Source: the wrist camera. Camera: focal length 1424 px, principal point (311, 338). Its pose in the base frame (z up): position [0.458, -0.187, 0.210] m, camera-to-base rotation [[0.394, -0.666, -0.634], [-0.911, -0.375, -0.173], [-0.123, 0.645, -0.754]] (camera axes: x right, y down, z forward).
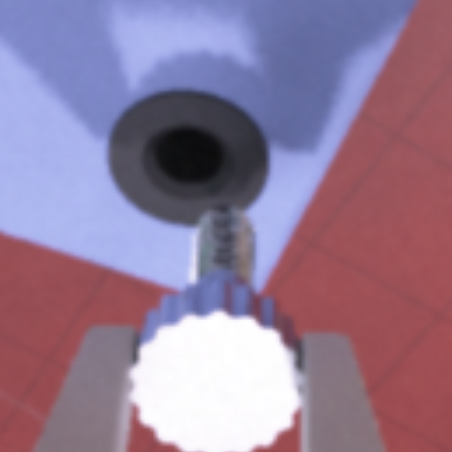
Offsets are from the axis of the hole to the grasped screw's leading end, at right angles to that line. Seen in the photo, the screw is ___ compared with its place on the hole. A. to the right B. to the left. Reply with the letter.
A
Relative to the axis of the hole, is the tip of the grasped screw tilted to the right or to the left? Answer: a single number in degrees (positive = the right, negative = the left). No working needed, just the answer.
-1.2
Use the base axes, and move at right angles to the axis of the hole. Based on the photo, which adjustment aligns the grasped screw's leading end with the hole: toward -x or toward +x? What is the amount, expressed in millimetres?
0.6 mm +x
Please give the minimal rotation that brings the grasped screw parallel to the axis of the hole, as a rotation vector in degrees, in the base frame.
[1, -11, -1]
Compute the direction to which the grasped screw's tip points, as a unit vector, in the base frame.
[-0.18, 0.08, -0.98]
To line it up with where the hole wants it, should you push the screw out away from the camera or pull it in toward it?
Pull in
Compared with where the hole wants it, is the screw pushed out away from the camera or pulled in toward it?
Pushed out
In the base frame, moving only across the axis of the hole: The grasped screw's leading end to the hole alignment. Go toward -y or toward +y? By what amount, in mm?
6.4 mm +y
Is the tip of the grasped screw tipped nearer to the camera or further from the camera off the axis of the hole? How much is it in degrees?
10.7 degrees further
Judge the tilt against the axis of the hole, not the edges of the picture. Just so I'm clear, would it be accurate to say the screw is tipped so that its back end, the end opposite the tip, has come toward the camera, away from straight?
Yes
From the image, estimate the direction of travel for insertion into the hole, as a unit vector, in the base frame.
[0.00, 0.11, -0.99]
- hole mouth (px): (188, 163)
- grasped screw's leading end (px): (225, 230)
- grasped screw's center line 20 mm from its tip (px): (221, 308)
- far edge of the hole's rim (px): (185, 191)
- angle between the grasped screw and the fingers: 0.0 degrees
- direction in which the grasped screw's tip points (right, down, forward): [-0.02, -0.54, 0.84]
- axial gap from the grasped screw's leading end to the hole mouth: 10.5 mm
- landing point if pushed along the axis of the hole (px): (230, 182)
